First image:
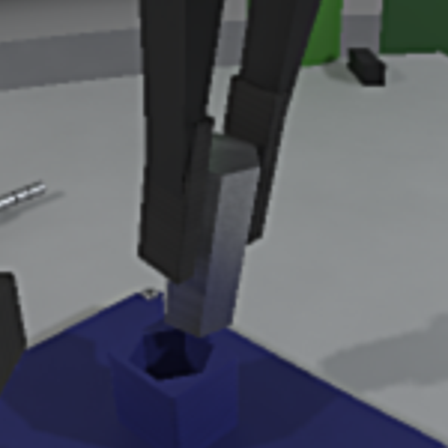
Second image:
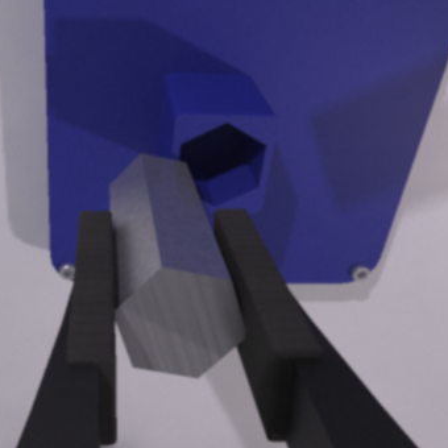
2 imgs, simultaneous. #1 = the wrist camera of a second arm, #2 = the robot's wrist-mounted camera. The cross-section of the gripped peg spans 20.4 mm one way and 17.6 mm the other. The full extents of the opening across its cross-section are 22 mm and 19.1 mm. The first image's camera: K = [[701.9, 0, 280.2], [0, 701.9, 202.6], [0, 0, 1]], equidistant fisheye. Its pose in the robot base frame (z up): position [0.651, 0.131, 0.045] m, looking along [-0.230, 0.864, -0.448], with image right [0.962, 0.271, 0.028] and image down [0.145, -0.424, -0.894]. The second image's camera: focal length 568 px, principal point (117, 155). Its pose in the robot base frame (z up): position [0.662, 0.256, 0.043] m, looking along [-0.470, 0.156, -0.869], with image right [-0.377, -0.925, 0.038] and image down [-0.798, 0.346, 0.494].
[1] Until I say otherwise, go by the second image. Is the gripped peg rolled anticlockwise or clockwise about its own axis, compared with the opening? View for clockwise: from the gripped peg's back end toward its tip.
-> Anticlockwise
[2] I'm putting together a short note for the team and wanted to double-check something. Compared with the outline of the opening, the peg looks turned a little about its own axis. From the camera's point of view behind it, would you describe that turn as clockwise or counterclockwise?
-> Counterclockwise
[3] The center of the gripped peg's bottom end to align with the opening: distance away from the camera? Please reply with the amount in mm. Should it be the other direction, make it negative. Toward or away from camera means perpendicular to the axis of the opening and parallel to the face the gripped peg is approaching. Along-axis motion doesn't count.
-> -1
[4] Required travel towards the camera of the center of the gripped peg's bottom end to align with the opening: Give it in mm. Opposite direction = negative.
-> 1
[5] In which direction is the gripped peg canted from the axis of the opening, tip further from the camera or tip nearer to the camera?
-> Further
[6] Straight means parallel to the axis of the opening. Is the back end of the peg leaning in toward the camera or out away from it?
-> toward
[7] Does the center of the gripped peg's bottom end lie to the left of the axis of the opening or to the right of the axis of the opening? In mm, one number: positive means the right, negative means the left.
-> -16
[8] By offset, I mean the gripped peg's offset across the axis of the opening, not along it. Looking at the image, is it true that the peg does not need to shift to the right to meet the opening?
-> No
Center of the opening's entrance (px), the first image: (171, 353)
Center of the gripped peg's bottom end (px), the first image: (197, 310)
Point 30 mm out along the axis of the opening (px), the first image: (164, 249)
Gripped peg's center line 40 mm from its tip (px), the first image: (215, 181)
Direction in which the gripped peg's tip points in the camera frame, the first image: [-0.17, 0.84, 0.52]
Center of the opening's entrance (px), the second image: (220, 166)
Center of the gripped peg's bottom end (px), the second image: (153, 194)
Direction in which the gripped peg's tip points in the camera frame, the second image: [-0.02, -0.34, 0.94]
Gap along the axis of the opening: 2 mm
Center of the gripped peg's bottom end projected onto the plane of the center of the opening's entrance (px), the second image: (152, 188)
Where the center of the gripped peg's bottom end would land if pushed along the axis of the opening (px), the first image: (197, 318)
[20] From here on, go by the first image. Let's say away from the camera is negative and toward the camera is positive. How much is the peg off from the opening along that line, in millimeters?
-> -14 mm
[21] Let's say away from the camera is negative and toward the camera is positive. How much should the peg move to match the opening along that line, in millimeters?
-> +14 mm
